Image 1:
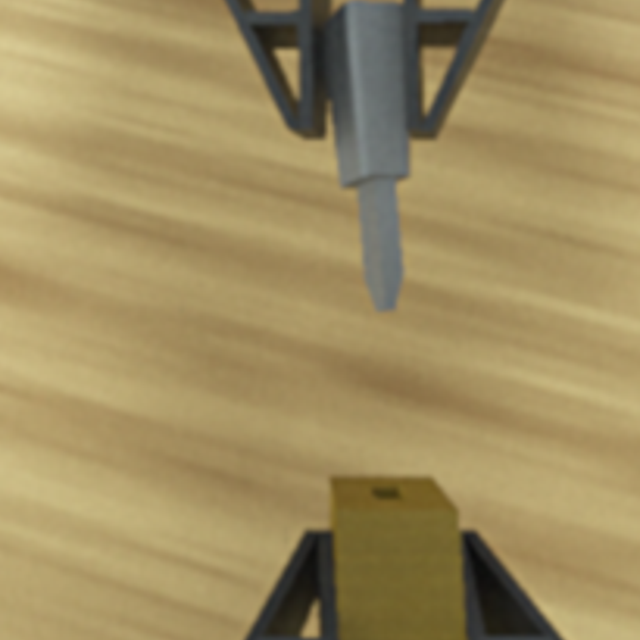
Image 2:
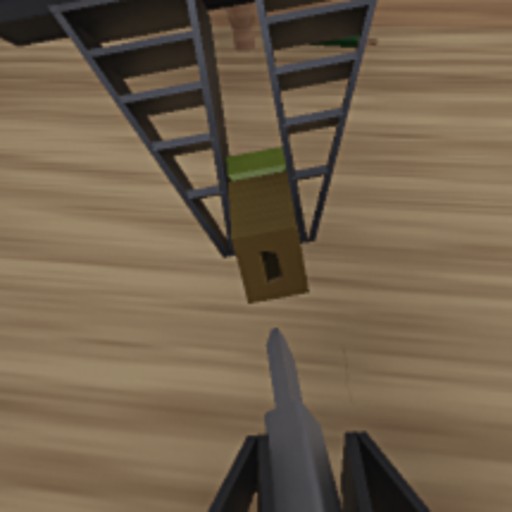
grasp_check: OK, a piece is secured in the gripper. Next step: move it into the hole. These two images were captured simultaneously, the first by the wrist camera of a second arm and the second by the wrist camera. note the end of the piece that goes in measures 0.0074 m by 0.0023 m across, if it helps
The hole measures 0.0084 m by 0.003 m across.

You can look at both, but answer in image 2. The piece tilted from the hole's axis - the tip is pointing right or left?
Left

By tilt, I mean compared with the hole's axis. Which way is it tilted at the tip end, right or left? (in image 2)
left

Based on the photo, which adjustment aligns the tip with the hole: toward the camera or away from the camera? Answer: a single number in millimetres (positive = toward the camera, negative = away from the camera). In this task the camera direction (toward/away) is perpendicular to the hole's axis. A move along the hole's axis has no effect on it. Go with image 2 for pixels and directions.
-6

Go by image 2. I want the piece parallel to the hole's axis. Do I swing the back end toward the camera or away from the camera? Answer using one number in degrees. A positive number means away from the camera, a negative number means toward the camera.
-3.6

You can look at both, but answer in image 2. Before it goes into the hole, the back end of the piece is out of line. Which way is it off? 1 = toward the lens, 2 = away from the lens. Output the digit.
2

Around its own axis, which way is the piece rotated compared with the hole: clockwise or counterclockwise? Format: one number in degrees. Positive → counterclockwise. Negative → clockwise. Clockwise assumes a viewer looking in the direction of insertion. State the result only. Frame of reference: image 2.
15.1

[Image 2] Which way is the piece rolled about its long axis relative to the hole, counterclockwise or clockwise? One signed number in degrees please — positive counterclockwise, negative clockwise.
15.1
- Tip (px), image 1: [385, 311]
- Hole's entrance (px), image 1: [388, 492]
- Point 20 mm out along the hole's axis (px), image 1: [381, 295]
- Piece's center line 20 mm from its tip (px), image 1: [370, 130]
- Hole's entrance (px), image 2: [271, 266]
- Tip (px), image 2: [278, 333]
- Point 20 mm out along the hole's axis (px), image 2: [283, 365]
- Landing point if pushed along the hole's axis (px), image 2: [267, 244]
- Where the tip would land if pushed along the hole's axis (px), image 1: [392, 503]

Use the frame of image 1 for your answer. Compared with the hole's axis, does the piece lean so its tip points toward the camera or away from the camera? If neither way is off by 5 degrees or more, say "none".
none
